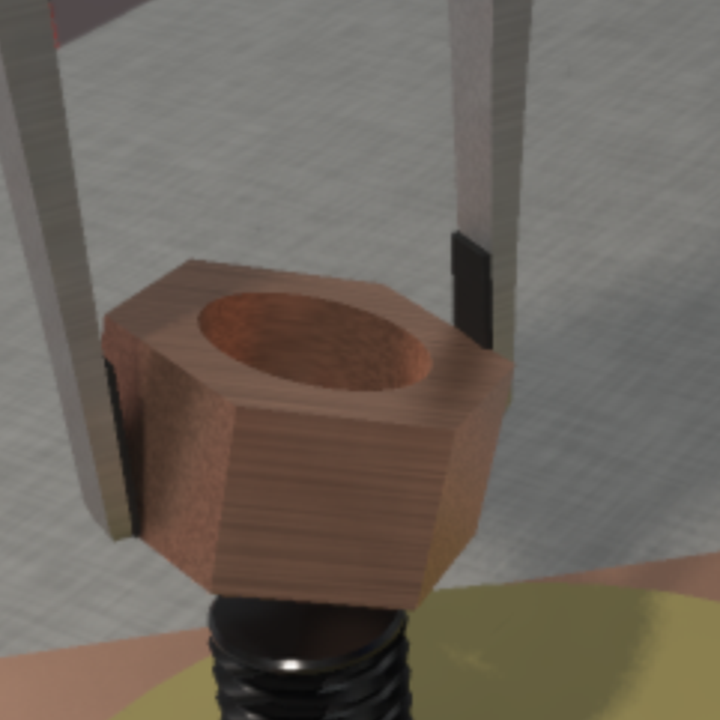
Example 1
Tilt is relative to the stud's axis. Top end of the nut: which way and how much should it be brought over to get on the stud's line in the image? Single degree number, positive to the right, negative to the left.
-14°

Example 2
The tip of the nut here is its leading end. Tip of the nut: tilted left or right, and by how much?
Left by 14°

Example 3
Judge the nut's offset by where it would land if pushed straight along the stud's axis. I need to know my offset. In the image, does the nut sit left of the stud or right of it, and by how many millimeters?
Left of it, 1 mm

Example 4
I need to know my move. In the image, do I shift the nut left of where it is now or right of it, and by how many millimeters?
Right of it, 1 mm

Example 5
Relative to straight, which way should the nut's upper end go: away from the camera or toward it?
Its upper end should go toward the camera.
